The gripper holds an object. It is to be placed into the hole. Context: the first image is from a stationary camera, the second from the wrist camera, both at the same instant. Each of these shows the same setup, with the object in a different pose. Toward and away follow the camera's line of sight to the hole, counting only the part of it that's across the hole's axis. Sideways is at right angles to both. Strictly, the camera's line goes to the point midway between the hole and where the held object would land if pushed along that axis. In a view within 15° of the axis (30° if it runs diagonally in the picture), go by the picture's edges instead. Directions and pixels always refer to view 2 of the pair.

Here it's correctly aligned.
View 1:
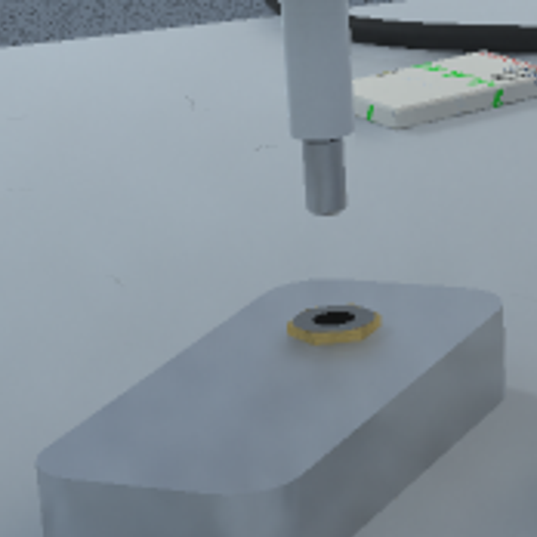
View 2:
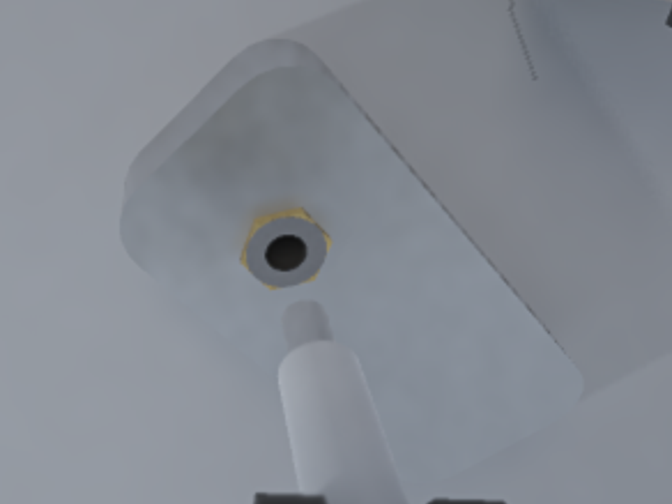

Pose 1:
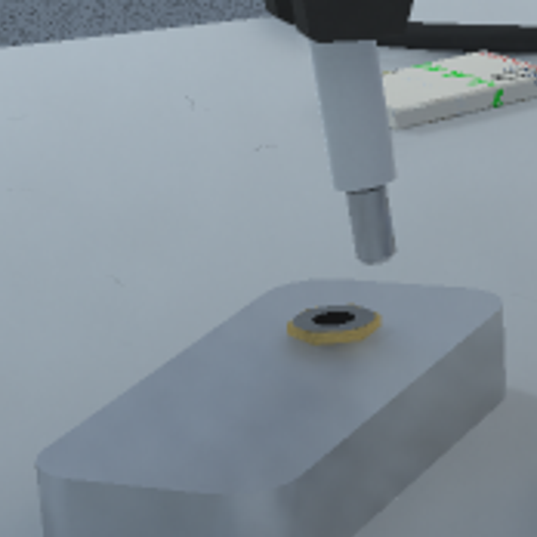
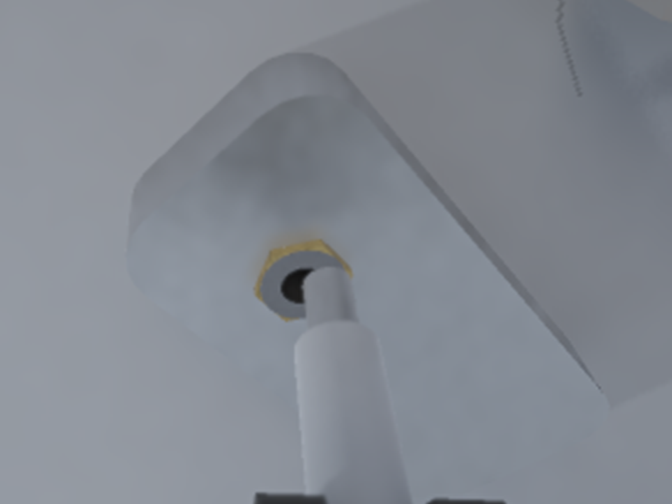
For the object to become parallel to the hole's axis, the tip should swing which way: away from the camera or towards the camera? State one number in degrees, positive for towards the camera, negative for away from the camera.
-4

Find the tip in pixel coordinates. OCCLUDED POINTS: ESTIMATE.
(326, 280)

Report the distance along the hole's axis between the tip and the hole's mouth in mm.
7.4 mm

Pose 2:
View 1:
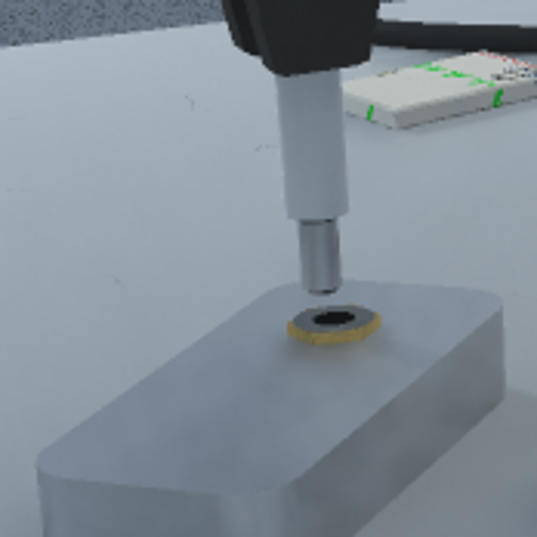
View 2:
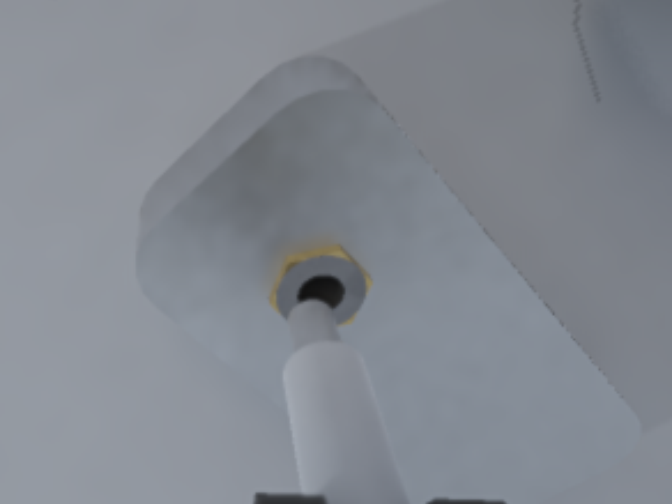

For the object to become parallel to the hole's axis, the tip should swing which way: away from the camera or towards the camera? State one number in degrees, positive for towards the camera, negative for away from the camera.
1

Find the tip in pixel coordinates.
(309, 315)

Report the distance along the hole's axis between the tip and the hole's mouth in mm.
3.5 mm

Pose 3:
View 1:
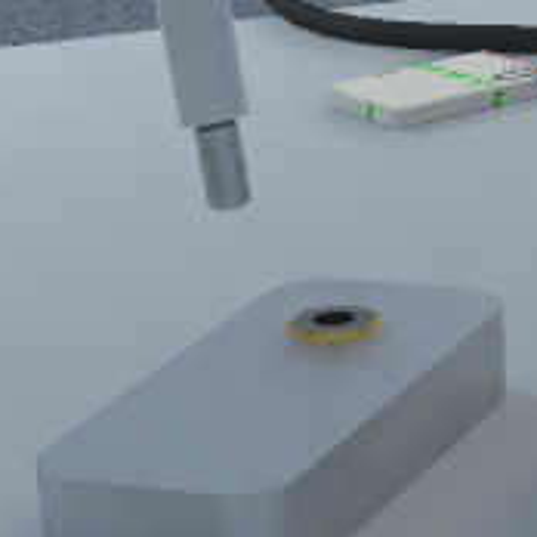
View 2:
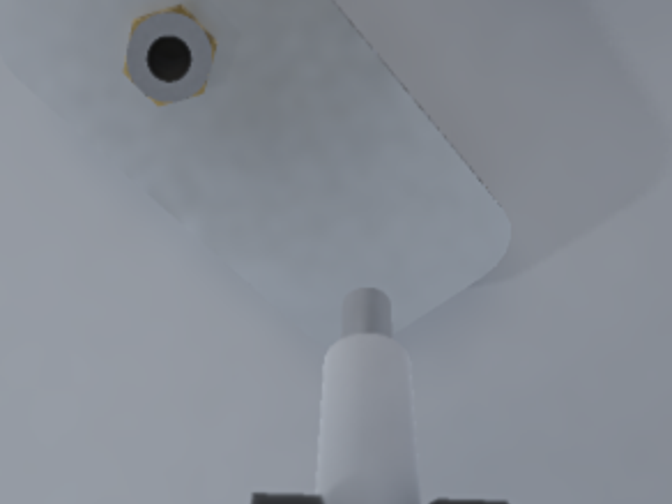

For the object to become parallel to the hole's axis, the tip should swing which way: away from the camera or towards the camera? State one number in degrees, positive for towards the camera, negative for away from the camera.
-2

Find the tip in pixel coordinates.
(366, 301)

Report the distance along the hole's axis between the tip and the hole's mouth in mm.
25.1 mm
